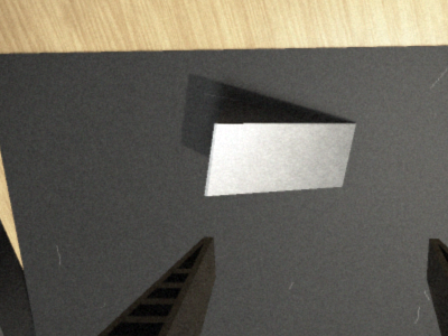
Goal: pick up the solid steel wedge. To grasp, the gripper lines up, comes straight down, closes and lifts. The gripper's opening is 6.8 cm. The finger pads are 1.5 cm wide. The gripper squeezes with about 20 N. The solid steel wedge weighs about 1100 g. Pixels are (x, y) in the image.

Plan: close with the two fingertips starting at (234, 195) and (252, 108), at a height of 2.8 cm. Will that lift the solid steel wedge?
Yes.
